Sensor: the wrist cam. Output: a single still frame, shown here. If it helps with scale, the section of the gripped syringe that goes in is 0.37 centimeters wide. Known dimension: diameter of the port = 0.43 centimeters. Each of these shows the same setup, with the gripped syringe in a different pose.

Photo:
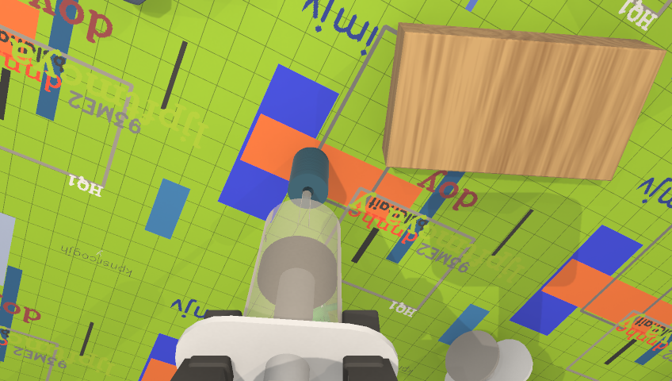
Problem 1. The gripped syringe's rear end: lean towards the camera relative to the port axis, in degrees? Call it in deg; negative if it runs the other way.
0
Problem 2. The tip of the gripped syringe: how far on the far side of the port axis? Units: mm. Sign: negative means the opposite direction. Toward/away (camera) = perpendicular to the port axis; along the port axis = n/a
-1.8
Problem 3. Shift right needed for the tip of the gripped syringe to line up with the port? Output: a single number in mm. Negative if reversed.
0.3
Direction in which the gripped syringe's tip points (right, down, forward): [0.00, -0.50, 0.86]

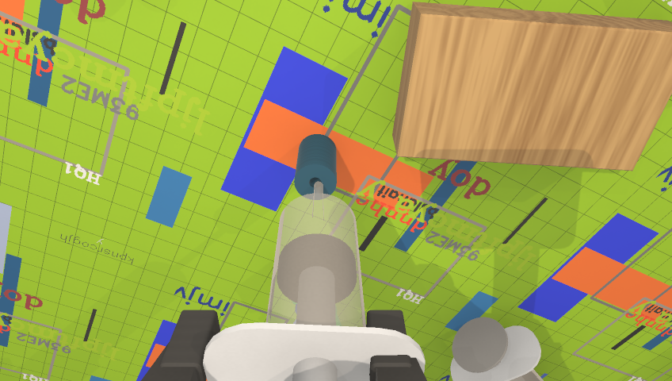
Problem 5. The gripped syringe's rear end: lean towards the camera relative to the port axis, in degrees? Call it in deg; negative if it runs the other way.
0
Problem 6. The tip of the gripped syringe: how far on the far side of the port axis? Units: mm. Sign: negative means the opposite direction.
0.7
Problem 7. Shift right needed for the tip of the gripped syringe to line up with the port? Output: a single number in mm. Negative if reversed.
-1.2
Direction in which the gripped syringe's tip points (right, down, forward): [-0.02, -0.56, 0.83]

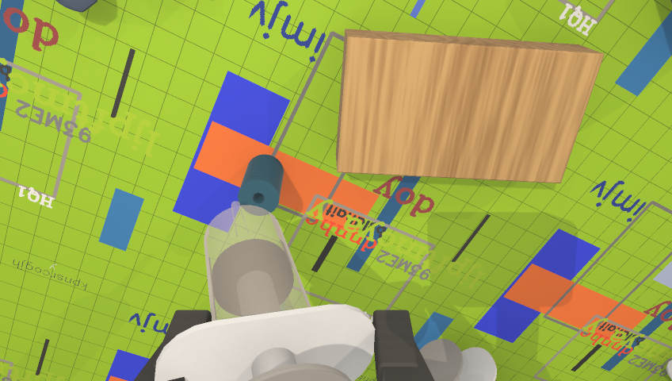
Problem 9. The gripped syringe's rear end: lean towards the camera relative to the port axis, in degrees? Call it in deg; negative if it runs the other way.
6
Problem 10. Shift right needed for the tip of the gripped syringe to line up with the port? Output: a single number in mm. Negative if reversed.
7.1
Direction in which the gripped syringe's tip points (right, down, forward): [-0.30, -0.44, 0.85]

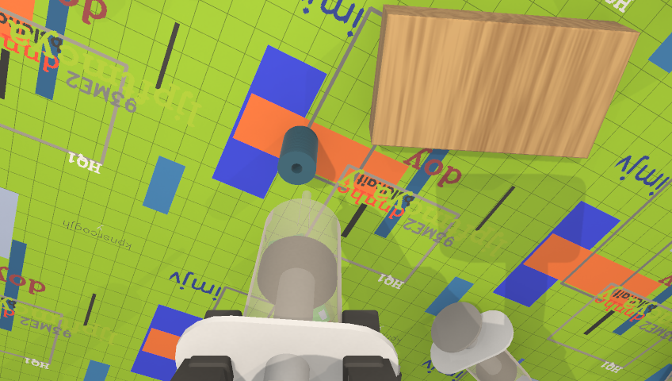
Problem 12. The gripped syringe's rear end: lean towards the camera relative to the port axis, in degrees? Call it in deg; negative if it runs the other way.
3
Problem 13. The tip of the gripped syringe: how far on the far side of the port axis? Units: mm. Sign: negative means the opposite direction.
0.4
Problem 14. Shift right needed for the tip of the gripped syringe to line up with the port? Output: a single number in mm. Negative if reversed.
-4.7
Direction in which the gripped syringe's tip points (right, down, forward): [0.00, -0.50, 0.86]

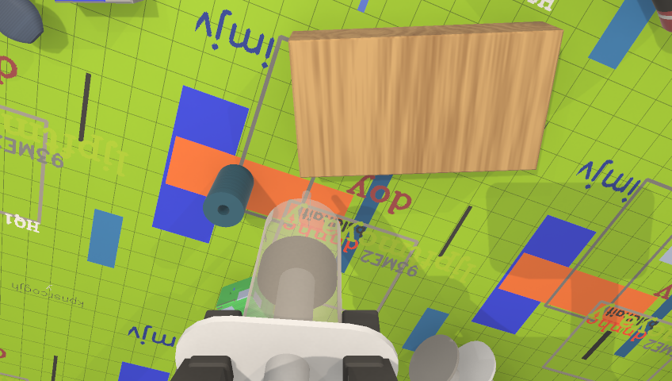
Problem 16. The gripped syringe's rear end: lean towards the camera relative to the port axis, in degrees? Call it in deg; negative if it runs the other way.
-1
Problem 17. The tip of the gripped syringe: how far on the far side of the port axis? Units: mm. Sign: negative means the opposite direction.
-15.3
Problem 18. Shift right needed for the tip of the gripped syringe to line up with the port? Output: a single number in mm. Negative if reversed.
-26.8
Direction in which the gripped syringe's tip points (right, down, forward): [0.00, -0.50, 0.86]

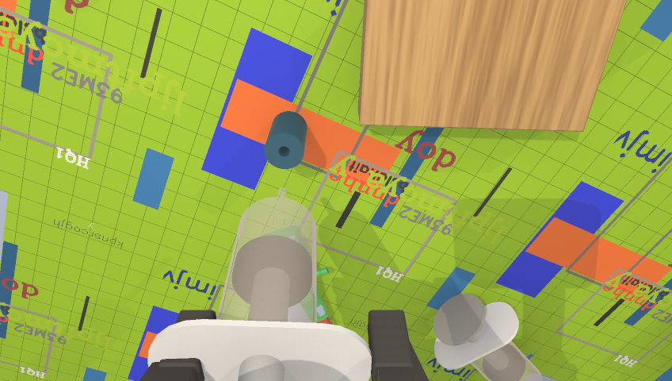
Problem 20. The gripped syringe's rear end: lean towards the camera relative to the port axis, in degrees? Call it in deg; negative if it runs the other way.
0
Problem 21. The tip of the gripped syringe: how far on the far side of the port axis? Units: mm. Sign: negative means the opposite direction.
7.4
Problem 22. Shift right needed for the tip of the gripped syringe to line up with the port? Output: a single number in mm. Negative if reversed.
-2.4
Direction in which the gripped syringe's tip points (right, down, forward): [-0.04, -0.52, 0.85]

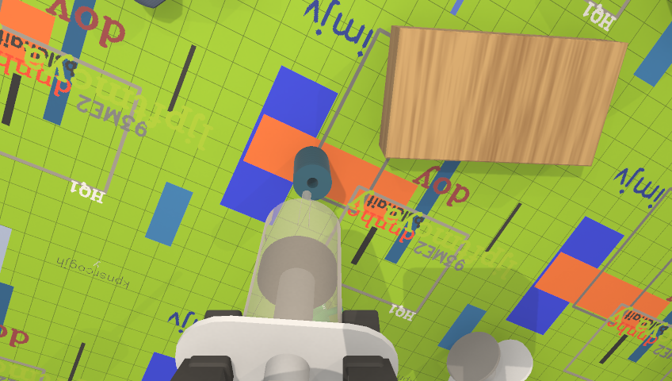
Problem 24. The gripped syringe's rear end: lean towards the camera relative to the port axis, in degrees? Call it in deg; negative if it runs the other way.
-7
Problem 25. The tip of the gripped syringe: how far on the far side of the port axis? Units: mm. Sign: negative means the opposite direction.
-0.9
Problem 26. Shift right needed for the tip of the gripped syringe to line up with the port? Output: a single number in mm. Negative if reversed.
2.2
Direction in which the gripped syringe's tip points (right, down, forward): [0.00, -0.50, 0.86]
